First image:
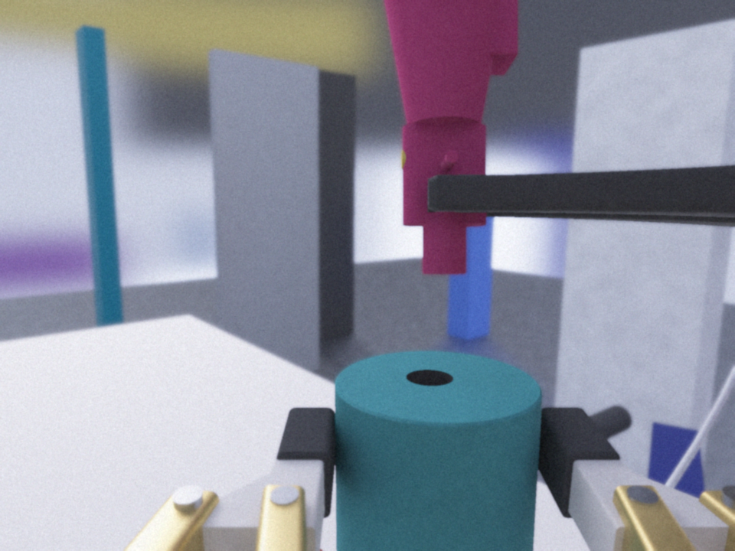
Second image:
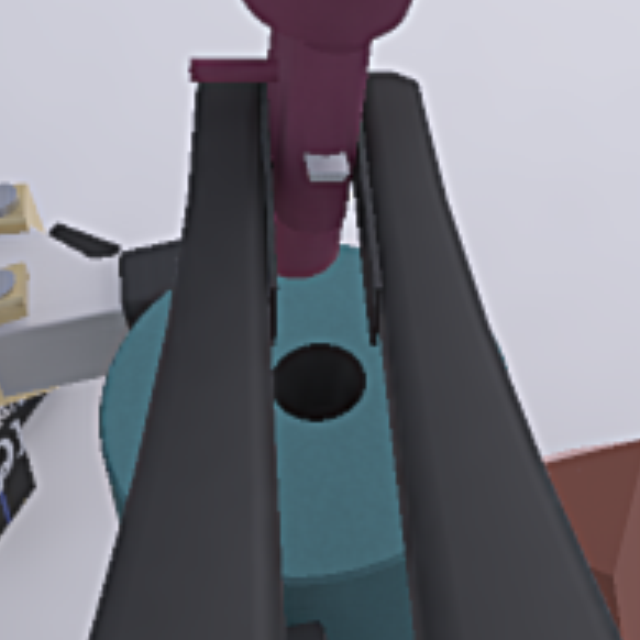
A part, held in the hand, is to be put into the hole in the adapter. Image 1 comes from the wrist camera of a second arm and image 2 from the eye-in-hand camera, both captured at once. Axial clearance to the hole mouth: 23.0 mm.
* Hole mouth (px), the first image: [429, 377]
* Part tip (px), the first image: [444, 274]
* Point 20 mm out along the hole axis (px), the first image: [431, 287]
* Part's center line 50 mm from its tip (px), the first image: [443, 38]
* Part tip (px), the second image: [291, 245]
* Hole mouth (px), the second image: [318, 381]
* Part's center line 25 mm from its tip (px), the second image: [317, 44]
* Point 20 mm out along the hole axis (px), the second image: [300, 247]
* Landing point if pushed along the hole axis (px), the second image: [313, 401]
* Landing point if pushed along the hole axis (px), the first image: [441, 378]
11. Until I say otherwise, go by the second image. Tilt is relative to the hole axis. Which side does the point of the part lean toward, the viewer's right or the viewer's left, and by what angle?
The viewer's left, 11°
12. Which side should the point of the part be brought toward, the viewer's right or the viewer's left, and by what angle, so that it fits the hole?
The viewer's right, 11°
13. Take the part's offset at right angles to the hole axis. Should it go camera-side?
No.
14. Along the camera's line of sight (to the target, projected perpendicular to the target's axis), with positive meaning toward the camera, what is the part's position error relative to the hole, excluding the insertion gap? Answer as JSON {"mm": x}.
{"mm": 3}
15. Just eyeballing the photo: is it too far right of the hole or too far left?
It's too far left.
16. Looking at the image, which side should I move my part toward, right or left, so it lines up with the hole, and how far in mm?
Right, 1 mm
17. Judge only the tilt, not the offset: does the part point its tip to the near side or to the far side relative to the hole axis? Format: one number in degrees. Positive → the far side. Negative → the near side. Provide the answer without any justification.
0
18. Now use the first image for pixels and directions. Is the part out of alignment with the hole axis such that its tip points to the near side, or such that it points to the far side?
Near side
